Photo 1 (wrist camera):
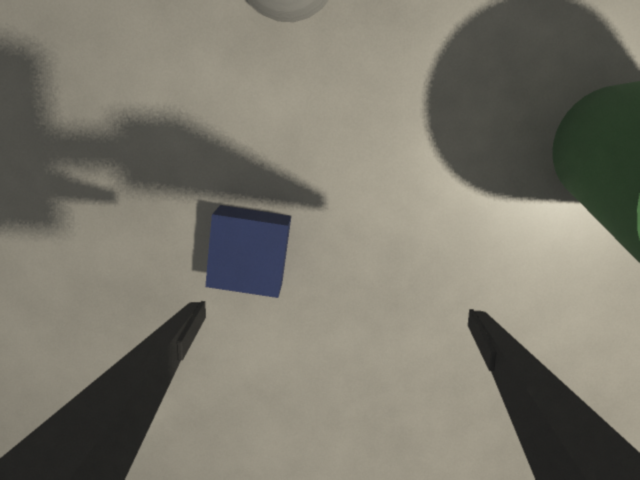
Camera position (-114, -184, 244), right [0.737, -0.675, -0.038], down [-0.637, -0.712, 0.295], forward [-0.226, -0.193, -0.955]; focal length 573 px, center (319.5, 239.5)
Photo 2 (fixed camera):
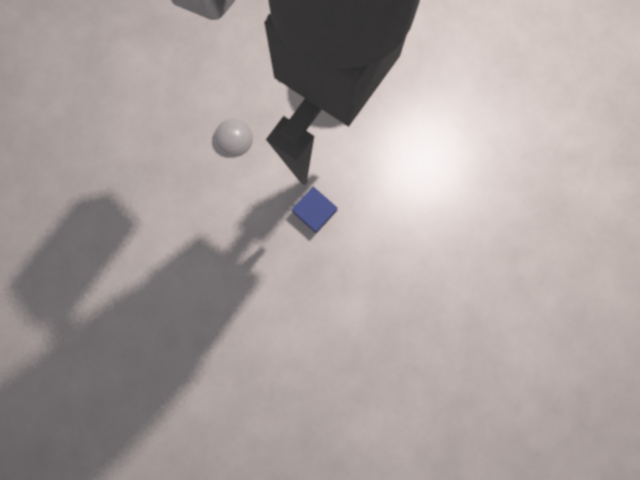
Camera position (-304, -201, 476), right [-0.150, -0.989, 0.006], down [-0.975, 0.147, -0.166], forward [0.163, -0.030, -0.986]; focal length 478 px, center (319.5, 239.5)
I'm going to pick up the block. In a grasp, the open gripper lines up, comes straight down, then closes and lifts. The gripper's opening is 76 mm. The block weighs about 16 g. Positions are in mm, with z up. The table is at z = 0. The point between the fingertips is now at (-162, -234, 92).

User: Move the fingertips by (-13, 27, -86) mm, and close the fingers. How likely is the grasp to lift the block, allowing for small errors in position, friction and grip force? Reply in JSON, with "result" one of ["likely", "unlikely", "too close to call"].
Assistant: {"result": "unlikely"}

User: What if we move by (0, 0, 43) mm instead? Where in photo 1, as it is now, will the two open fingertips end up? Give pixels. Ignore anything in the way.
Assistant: (161, 389) and (509, 402)

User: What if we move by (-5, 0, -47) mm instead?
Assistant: (224, 266) and (430, 272)
